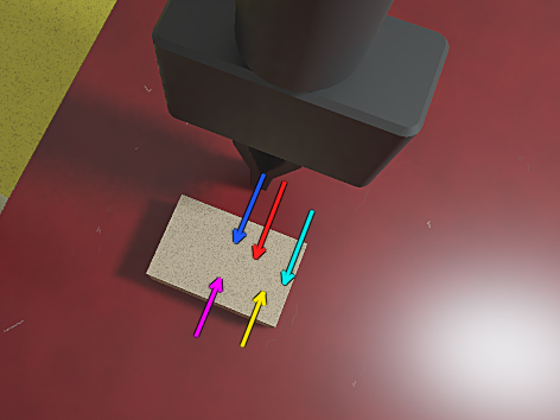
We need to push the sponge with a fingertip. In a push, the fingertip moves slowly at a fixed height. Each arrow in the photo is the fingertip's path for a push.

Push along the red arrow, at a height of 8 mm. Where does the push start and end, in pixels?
From (284, 182) to (255, 256)

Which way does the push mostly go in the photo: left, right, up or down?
down

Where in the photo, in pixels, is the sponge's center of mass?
(226, 262)

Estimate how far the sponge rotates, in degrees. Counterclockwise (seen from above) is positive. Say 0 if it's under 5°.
-15
